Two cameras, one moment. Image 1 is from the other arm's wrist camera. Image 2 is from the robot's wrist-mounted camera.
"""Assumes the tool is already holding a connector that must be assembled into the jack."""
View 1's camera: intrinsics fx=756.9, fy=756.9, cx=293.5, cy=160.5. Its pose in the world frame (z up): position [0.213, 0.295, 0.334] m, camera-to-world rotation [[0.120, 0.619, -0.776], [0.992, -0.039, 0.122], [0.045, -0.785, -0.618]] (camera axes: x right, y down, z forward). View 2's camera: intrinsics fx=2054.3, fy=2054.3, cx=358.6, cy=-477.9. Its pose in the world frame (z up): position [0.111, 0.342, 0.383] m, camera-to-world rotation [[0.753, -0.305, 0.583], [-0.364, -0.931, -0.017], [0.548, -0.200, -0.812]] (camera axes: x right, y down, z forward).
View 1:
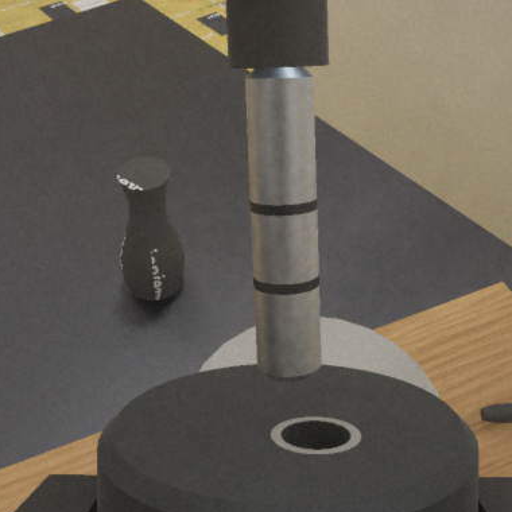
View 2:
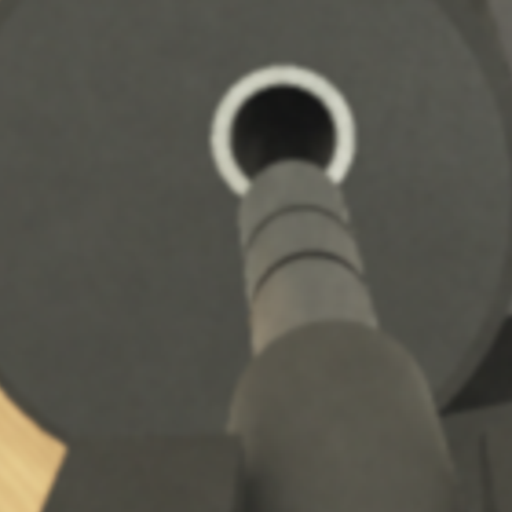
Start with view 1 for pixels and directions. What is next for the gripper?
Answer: Tilt the connector's back end 2.3° to the right and 5.1° further from the camera, pivoting on its leading end. Shift the connector 3 mm to the right. Then push it straight in.
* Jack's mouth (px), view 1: (315,434)
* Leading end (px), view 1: (289,372)
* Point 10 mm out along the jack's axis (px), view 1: (316,335)
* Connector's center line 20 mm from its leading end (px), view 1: (282,172)
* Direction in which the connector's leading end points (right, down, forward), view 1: [0.03, 0.99, 0.14]
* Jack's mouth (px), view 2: (283,137)
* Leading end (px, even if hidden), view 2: (291,208)
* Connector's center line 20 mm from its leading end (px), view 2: (315,337)
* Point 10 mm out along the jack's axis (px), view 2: (276,184)
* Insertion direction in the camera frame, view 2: [0.00, 0.02, 1.00]
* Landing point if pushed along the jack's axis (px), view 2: (294,178)
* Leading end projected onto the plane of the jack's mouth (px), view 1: (289,435)
